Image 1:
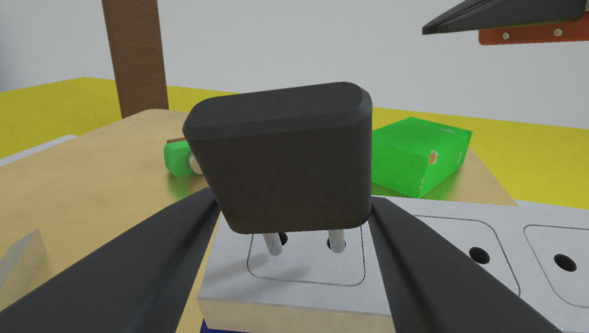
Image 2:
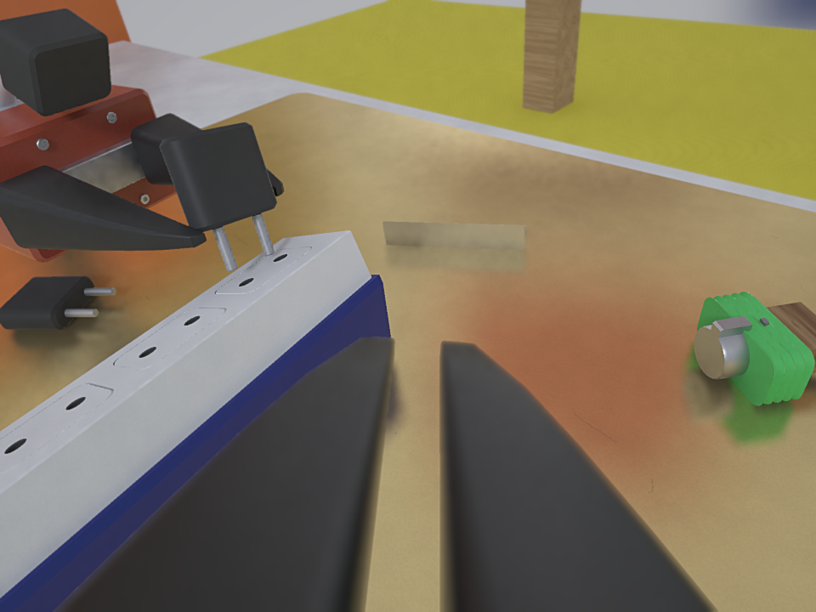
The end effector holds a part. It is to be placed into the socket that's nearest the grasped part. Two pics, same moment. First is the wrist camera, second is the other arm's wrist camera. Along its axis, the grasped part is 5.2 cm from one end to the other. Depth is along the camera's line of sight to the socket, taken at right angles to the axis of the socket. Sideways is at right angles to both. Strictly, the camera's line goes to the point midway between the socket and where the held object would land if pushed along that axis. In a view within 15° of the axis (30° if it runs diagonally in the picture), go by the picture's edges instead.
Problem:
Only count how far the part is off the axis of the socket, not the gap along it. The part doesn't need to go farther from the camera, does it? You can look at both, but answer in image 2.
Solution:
No, it doesn't.
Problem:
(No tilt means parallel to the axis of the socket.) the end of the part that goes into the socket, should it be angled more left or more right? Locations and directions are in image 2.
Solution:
right
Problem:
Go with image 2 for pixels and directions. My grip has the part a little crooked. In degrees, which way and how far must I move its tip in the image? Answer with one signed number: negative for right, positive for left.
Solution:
-9°
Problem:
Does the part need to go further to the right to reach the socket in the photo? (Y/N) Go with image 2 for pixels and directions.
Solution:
Y
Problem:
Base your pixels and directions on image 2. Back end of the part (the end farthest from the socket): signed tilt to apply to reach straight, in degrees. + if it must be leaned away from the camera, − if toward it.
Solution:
-6°
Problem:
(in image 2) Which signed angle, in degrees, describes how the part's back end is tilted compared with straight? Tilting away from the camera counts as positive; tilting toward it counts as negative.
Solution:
+6°
